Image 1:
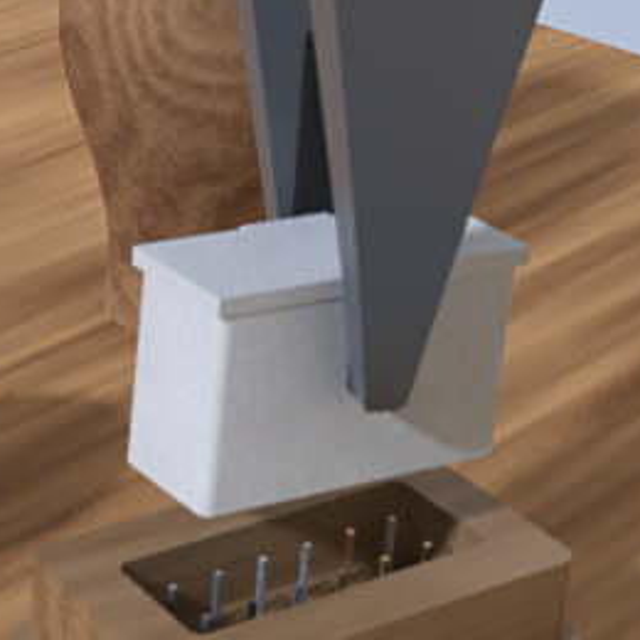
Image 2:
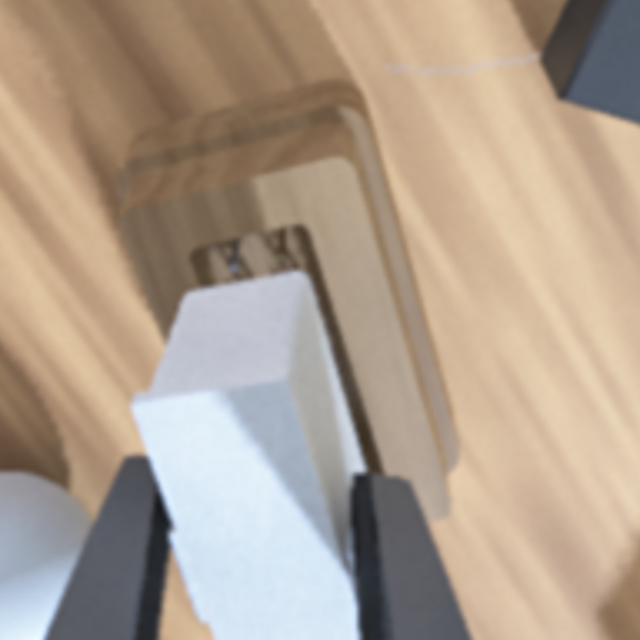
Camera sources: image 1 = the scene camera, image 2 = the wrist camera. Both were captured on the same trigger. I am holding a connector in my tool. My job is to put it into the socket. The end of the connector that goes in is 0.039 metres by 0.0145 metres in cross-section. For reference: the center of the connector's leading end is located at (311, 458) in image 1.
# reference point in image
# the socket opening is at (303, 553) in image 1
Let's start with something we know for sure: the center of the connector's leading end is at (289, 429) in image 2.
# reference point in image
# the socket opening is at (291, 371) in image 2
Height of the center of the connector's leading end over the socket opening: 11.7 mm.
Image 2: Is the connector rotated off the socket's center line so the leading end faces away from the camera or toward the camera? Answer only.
away
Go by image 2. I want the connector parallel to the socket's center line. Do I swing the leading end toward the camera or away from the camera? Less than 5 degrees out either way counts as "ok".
ok
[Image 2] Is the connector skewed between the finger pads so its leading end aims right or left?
right
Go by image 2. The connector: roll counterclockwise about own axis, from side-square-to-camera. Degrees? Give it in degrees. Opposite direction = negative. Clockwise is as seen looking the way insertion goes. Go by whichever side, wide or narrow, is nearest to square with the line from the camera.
23
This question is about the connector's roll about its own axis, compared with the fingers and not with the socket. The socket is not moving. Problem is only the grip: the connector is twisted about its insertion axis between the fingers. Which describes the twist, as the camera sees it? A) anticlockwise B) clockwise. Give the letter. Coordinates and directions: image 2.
A
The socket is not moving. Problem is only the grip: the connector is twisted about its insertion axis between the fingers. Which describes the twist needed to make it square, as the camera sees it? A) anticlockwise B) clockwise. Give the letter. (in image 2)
B
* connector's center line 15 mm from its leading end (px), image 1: (326, 327)
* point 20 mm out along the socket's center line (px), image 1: (318, 389)
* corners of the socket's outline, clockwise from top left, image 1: (114, 565), (399, 478), (488, 541), (196, 637)
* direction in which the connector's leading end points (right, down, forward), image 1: [-0.06, 0.97, 0.24]
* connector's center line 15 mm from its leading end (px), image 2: (275, 510)
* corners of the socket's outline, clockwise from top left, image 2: (186, 249), (306, 221), (389, 485), (278, 503)
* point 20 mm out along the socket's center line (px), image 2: (286, 475)
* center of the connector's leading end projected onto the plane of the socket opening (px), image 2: (291, 371)
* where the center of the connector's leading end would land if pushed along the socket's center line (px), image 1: (303, 553)
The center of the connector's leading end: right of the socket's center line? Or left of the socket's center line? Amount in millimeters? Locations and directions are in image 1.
0.0 mm
